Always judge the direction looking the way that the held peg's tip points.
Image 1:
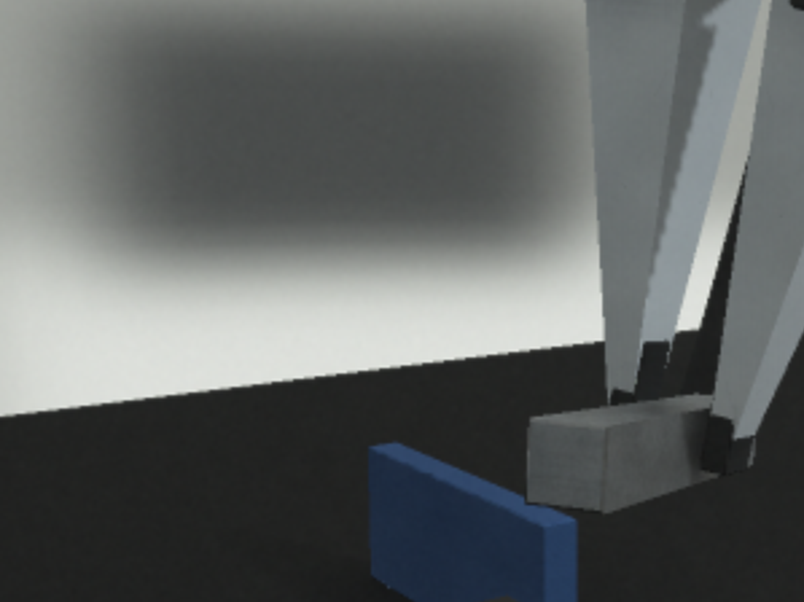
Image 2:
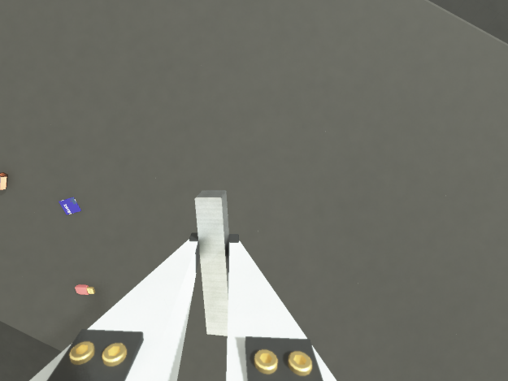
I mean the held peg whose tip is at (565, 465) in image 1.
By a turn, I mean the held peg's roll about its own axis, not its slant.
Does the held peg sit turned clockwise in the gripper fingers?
Yes
